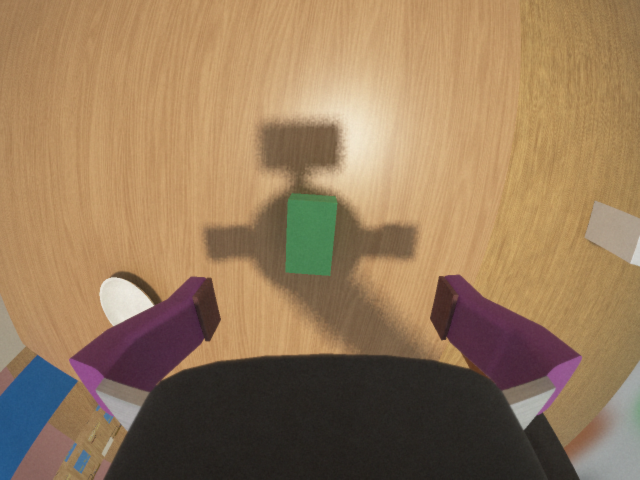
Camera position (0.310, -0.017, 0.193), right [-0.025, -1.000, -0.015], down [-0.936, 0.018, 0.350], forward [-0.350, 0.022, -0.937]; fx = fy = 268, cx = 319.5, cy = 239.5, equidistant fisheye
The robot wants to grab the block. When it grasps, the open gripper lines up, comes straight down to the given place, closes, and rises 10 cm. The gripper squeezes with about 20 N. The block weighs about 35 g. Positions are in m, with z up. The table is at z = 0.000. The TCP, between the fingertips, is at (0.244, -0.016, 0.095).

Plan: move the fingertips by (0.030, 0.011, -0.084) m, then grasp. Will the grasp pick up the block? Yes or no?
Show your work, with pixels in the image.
Open fingertips: (238, 198) and (380, 196)
Their height above the table: 0.012 m
Way in: clear.
The fingers overlap it by 0.011 m from their tips.
Width at the pads: 0.032 m
Once gripped, the pads press on it head-on.
Weight: about 35 g
Center of mass: (310, 234), 0.023 m horizontally from the middle of where it's gripped
The pads can hold that.
Answer: Yes
